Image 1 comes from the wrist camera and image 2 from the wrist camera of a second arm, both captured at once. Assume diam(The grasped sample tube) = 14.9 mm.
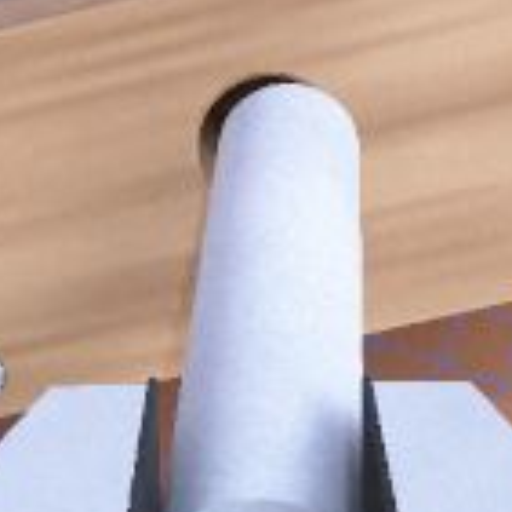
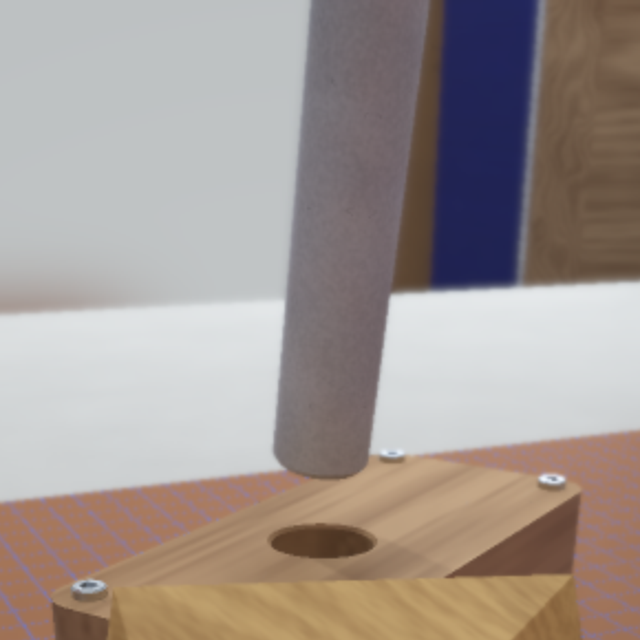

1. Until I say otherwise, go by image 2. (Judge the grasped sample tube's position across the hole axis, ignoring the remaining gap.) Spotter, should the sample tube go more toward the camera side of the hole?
Yes
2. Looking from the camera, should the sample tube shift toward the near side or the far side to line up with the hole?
Near side
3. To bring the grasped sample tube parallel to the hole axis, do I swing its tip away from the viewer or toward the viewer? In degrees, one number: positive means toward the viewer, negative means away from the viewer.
9
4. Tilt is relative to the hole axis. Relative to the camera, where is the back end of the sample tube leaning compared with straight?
Toward the camera
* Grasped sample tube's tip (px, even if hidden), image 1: [288, 147]
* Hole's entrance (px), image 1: [269, 149]
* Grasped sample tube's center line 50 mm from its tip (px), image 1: [273, 373]
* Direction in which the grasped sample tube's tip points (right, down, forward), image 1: [0.05, -0.52, 0.85]
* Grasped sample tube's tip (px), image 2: [320, 461]
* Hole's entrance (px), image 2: [322, 540]
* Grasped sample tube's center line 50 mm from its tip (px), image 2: [359, 101]
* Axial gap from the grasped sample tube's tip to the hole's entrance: 11.6 mm
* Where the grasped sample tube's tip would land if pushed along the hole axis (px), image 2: [319, 533]
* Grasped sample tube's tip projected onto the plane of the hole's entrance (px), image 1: [286, 126]
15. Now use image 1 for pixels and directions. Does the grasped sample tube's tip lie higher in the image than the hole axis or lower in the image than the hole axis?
Higher
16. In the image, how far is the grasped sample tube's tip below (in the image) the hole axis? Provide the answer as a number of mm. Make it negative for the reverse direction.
-2.6
